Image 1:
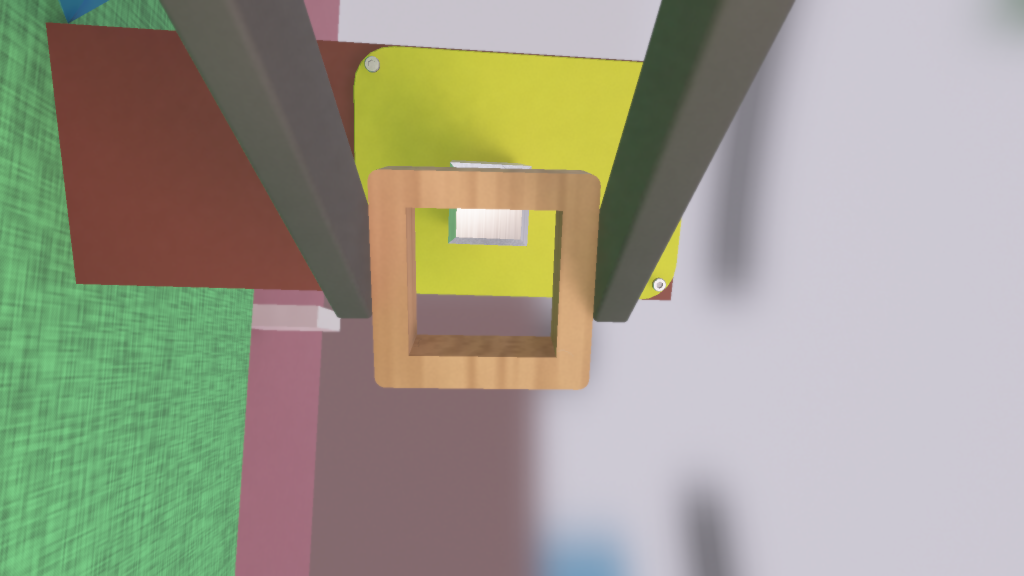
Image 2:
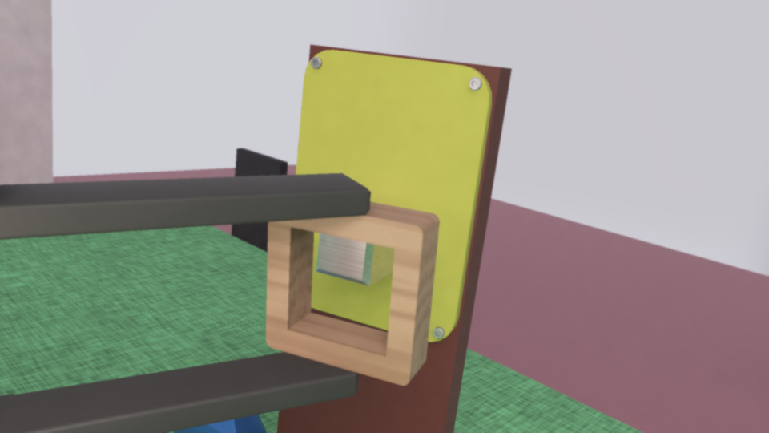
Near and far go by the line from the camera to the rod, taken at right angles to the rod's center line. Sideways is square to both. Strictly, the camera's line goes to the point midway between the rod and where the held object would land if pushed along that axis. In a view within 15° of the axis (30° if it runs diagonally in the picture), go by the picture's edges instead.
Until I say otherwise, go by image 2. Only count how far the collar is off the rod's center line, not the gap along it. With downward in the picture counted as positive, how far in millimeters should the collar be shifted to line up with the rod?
-9.3 mm
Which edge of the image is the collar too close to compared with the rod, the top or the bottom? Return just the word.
bottom
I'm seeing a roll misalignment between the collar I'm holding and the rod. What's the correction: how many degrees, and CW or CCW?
2° CW
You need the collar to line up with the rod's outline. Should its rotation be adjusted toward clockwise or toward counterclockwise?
It should be adjusted toward clockwise.
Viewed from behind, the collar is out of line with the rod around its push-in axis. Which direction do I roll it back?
Clockwise
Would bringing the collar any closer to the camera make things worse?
Yes
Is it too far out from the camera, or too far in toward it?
Too far in toward the camera, 10.1 mm.
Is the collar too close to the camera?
Yes.
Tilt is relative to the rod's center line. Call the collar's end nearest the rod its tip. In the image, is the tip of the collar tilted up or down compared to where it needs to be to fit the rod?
up
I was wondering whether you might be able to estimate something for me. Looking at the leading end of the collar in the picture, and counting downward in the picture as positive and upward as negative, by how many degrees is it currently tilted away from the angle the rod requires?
-3°
